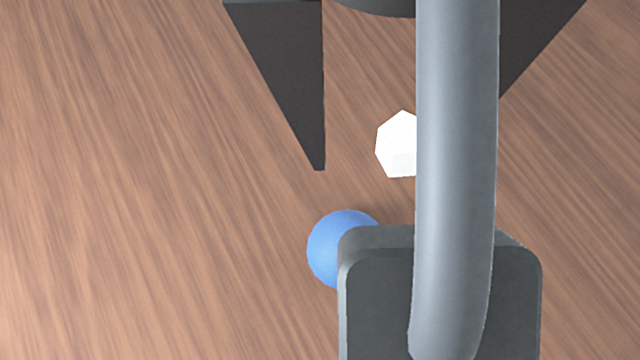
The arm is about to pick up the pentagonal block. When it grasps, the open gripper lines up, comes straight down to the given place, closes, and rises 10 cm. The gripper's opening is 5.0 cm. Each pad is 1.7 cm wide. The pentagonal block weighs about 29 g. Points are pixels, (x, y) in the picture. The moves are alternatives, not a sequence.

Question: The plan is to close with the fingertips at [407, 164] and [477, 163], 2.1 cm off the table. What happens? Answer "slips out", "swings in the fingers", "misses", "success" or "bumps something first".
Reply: bumps something first

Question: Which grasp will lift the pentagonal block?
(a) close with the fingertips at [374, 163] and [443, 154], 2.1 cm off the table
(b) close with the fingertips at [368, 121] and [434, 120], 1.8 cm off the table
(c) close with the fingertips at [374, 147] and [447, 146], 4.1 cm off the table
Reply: (a)

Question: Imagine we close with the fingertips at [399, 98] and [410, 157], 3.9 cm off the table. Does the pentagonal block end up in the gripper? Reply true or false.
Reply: false

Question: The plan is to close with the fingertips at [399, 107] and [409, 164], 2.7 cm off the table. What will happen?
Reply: It's held firmly, and lifts cleanly.

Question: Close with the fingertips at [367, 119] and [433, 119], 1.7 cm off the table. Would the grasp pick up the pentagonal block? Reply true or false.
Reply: false
